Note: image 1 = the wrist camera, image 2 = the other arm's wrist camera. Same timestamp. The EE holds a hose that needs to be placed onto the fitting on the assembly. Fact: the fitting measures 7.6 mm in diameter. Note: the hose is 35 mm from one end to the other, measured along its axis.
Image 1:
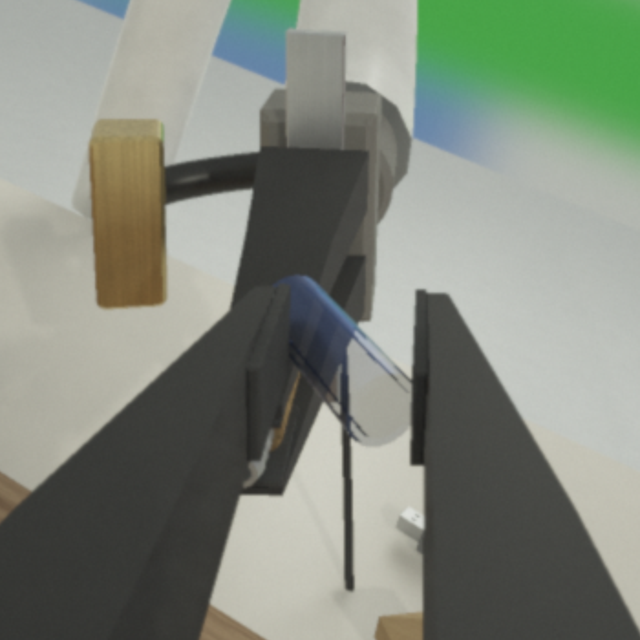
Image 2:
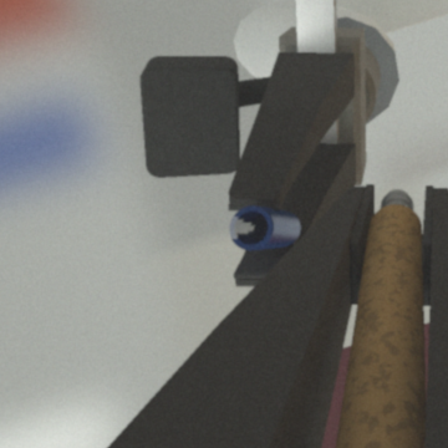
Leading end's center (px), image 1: (291, 305)
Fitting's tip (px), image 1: (241, 473)
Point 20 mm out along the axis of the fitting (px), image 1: (215, 551)
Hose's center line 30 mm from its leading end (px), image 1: (368, 393)
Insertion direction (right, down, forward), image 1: [-0.03, -0.27, 0.96]
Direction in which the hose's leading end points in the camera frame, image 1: [-0.49, -0.26, 0.83]
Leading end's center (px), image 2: (251, 227)
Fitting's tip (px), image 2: (397, 200)
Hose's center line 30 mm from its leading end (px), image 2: (278, 228)
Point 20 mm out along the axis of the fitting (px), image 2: (399, 167)
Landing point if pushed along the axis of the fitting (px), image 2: (246, 237)
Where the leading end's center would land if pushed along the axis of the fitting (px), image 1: (295, 293)
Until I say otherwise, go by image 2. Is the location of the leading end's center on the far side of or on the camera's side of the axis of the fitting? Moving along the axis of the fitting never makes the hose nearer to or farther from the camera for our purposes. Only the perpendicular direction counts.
Far side
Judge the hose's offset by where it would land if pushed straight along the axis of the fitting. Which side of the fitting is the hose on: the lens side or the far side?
the far side
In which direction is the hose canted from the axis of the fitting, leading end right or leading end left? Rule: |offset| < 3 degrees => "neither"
Left
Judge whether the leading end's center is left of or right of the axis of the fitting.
Left
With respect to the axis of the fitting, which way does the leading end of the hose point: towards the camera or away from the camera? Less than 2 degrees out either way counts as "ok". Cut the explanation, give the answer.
Towards
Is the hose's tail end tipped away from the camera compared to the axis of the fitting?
Yes
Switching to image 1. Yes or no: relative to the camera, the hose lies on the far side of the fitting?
No
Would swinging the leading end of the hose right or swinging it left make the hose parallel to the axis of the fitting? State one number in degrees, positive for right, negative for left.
27
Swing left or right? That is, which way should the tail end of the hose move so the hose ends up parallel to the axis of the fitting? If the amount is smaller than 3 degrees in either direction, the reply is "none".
Left
